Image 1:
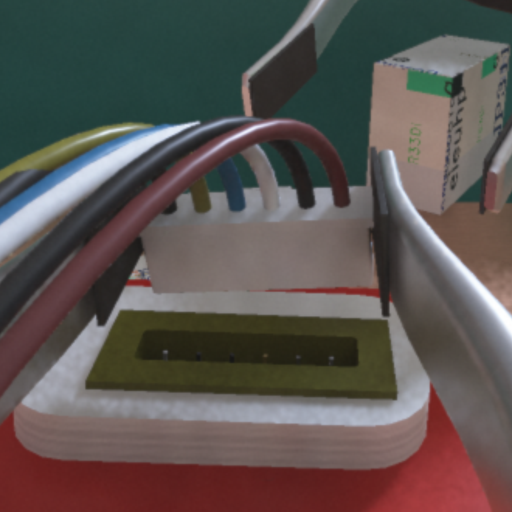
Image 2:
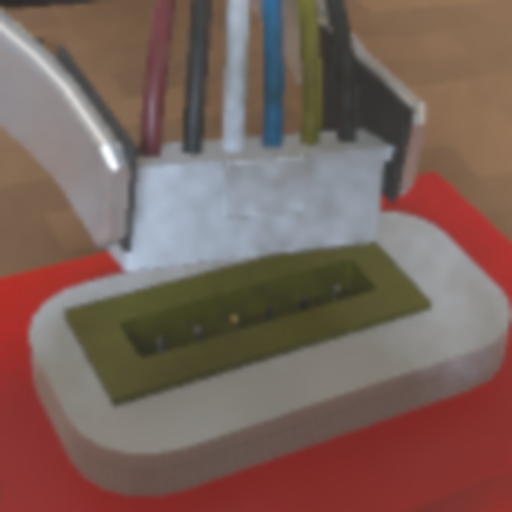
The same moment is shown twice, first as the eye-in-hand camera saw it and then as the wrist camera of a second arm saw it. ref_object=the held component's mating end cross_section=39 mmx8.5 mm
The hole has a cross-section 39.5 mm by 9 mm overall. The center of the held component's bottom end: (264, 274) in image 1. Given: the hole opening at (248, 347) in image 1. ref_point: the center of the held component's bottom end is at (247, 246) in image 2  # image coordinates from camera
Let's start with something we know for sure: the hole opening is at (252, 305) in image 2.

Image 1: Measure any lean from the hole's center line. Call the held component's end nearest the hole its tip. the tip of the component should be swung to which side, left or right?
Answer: left
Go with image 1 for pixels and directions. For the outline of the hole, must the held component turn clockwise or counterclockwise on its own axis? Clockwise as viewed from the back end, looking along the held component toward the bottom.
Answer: Counterclockwise
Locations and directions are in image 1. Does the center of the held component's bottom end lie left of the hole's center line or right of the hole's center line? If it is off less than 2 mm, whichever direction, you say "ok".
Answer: Right
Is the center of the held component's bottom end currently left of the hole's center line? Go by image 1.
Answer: No
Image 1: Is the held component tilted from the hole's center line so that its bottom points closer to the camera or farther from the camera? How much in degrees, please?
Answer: Farther, 12°
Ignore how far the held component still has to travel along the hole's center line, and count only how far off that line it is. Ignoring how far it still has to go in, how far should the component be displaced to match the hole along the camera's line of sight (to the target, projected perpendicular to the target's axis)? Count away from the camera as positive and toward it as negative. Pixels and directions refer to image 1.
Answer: -2.0 mm
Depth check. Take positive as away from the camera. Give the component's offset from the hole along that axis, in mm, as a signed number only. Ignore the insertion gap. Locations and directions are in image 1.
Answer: +2.0
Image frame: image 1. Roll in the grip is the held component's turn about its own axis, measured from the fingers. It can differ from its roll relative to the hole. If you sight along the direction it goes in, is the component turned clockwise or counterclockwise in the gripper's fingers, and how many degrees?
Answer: Clockwise, 3 degrees
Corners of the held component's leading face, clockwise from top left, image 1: (163, 262), (372, 254), (373, 287), (152, 295)
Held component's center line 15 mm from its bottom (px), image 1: (254, 206)
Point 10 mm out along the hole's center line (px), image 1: (250, 297)
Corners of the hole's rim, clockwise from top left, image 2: (117, 322), (350, 258), (378, 289), (140, 359)
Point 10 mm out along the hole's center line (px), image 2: (254, 252)
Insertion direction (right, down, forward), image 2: [-0.09, 0.84, 0.54]
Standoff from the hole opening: 13.4 mm
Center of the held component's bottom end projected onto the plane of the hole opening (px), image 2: (245, 317)
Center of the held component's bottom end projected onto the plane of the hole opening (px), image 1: (262, 340)
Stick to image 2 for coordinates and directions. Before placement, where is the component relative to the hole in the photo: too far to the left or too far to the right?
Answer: It's too far to the left.
